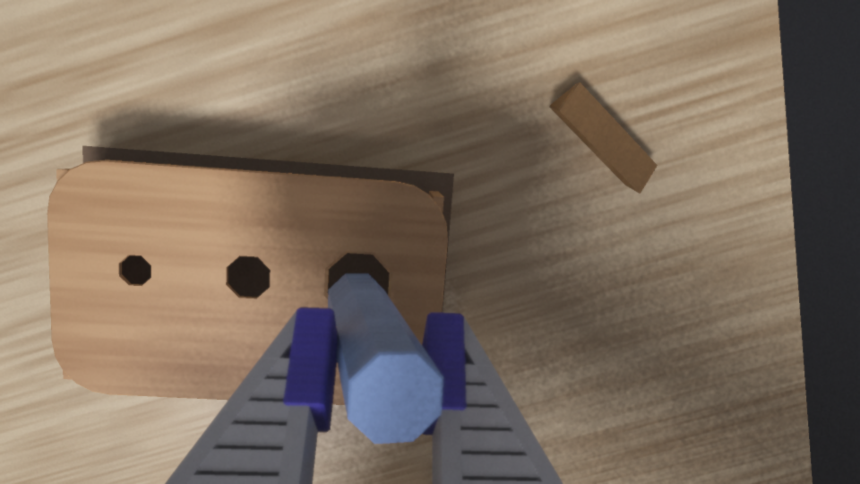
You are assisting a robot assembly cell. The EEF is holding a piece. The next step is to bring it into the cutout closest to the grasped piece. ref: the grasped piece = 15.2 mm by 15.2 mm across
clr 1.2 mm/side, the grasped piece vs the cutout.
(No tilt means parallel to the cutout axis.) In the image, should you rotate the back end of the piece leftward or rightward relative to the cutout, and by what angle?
Leftward, 10°
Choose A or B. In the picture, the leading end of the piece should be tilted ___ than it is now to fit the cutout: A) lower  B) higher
B
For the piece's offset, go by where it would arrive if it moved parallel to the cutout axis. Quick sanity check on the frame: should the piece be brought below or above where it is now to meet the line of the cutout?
Above
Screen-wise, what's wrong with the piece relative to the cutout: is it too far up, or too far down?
It's too far down on the screen.
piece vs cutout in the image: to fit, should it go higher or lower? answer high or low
high
